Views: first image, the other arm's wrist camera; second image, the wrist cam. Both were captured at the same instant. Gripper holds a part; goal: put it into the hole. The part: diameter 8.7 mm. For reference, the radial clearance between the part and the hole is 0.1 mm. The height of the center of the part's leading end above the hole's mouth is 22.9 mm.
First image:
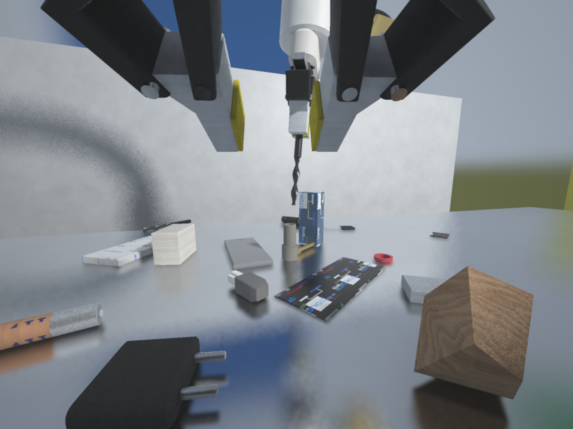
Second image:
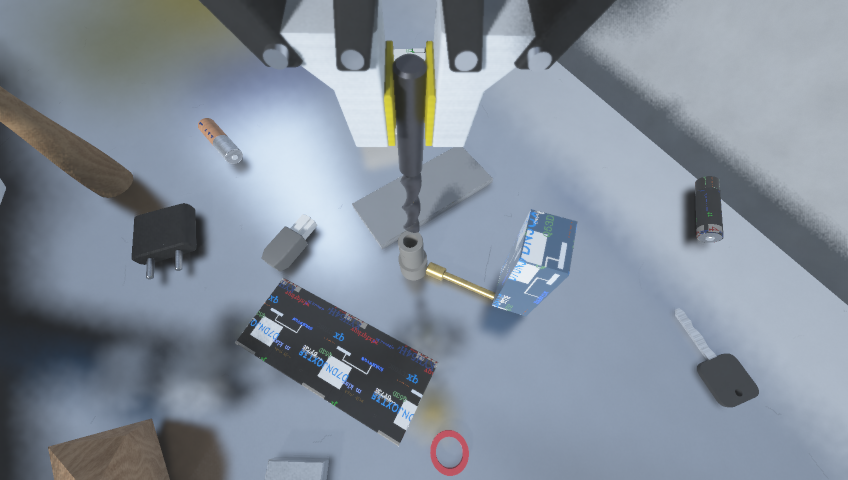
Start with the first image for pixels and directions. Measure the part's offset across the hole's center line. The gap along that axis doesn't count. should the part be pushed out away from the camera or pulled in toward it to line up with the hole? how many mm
pulled in toward the camera, 1.1 mm
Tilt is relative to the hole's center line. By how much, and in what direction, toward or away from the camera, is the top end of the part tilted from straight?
2° away from the camera
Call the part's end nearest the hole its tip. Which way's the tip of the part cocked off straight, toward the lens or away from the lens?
Toward
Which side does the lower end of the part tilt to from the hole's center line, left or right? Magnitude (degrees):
left, 5 degrees
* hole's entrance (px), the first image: (289, 224)
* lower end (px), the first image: (293, 205)
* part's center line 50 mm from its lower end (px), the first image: (297, 161)
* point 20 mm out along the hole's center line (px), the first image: (289, 207)
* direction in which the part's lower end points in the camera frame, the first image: [-0.08, 0.99, 0.12]
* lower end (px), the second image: (411, 228)
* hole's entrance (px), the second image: (410, 240)
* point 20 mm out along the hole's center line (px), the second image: (408, 224)
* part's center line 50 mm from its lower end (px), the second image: (410, 175)
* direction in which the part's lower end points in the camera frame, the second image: [-0.03, 0.38, 0.92]
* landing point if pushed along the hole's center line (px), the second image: (413, 247)
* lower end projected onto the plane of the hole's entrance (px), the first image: (293, 224)
